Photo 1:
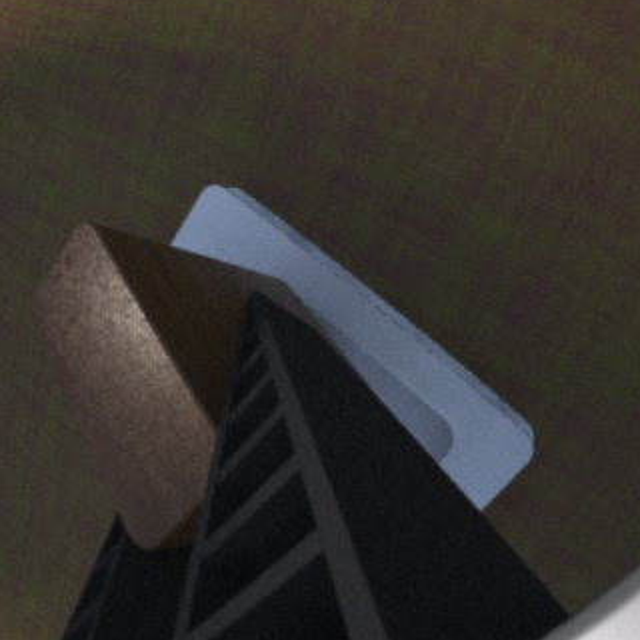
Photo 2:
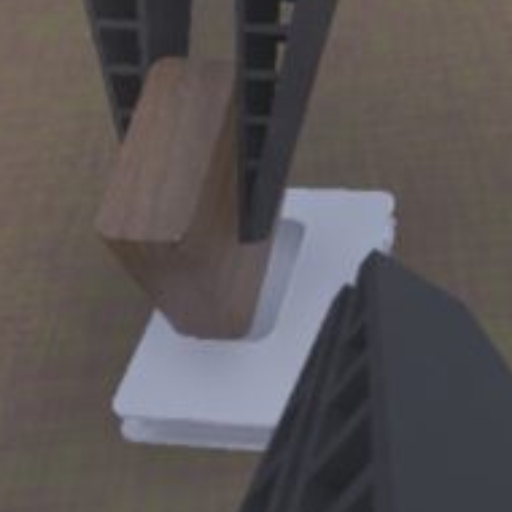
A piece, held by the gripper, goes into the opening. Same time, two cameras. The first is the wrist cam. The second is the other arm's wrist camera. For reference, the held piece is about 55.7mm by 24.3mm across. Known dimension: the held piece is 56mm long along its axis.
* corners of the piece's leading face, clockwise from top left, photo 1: [276, 272], [417, 448], [341, 517], [221, 341]
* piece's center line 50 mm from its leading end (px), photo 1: [135, 373]

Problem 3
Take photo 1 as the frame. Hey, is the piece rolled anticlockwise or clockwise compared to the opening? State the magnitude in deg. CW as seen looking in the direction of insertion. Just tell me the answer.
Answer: clockwise, 4°

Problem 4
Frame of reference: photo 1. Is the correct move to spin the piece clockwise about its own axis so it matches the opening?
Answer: no
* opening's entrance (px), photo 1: [336, 398]
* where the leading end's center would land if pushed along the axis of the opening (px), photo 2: [237, 283]
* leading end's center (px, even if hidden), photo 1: [308, 389]

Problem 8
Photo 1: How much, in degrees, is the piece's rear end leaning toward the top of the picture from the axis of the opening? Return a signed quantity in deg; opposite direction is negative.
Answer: 14

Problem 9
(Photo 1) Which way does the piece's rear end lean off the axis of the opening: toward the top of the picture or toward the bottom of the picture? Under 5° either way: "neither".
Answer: up
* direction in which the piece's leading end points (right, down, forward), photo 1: [0.65, 0.11, 0.75]
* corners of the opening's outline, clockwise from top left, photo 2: [230, 213], [309, 216], [269, 341], [177, 336]
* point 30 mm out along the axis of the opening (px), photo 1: [289, 435]

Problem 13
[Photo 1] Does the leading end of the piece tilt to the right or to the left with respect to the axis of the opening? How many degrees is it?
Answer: right, 15°

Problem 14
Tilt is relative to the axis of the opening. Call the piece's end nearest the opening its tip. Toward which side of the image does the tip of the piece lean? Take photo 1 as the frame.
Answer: Right
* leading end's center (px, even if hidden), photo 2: [231, 254]
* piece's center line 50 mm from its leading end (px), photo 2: [175, 156]
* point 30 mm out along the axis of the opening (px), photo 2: [232, 194]
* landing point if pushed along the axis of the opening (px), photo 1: [324, 378]
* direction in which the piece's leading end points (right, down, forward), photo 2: [0.13, 0.49, 0.86]

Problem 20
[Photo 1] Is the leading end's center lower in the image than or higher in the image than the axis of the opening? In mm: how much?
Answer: higher, 5 mm

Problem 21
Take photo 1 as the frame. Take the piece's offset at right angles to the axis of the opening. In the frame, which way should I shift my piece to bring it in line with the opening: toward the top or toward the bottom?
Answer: bottom
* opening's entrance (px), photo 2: [248, 272]

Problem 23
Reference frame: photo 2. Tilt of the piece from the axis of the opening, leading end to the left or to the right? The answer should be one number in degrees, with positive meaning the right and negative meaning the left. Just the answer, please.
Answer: 10

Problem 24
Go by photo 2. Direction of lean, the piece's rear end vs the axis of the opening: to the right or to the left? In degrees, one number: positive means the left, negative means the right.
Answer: 10
